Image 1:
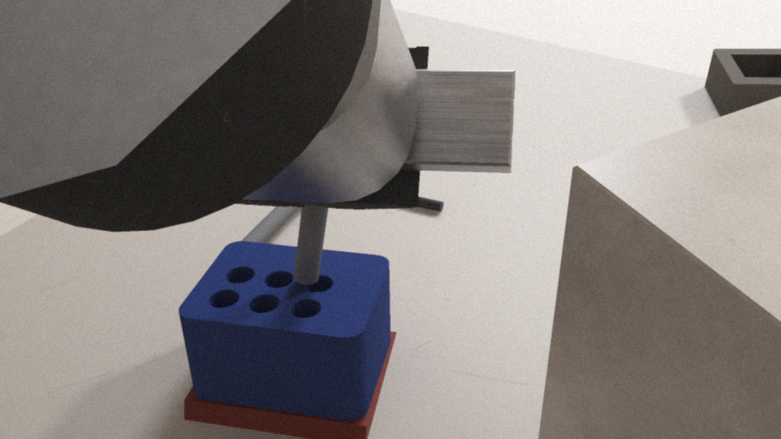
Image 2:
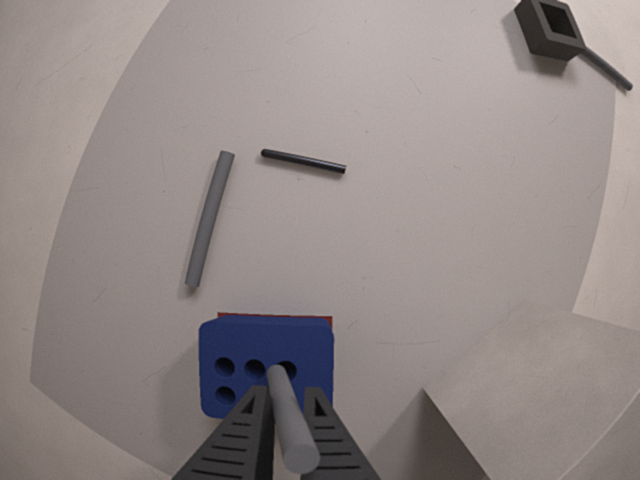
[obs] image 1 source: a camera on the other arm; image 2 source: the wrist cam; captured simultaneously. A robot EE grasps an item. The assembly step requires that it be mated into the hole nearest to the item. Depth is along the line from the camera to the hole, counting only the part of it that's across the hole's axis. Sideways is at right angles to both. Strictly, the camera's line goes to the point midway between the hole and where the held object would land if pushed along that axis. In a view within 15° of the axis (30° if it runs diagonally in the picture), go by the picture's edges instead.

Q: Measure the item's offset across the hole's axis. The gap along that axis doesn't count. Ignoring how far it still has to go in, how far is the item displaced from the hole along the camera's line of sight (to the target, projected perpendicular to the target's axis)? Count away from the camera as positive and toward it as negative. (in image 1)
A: +1 mm

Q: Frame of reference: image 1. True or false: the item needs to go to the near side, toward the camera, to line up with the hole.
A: True

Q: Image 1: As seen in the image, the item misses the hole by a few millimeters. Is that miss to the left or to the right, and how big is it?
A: To the left, 3 mm

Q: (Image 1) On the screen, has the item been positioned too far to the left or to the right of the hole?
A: It has been positioned too far to the left.

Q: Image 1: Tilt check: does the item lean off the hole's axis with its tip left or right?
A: Left

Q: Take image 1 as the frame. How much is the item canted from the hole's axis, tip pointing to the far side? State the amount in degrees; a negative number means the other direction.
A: 4

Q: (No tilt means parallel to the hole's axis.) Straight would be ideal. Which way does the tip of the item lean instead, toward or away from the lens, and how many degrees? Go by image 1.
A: Away from the lens, 4°

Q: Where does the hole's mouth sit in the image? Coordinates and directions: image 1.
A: (318, 283)

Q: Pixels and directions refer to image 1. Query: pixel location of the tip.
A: (306, 276)

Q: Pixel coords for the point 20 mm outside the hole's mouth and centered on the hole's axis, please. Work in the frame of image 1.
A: (313, 225)

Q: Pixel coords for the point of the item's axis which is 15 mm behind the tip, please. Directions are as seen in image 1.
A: (311, 235)

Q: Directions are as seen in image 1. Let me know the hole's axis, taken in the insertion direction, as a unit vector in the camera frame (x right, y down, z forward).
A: [0.01, 0.87, 0.50]

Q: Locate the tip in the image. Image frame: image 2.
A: (276, 373)

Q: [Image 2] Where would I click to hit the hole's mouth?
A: (285, 371)

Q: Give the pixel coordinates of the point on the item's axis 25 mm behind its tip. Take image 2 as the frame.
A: (282, 395)

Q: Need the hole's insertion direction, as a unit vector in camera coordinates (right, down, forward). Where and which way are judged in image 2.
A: [-0.02, 0.13, 0.99]

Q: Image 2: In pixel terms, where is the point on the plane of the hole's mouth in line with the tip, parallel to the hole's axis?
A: (277, 372)

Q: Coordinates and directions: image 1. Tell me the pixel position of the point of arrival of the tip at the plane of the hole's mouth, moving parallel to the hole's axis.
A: (306, 283)

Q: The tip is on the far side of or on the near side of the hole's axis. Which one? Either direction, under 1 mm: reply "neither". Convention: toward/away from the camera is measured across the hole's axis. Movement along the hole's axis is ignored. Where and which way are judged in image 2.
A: Far side

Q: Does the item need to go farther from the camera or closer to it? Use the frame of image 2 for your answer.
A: Closer to the camera, by 2 mm.

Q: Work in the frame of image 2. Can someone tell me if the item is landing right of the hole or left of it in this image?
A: It's landing left of it.

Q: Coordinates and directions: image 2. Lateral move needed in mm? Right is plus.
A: 3 mm
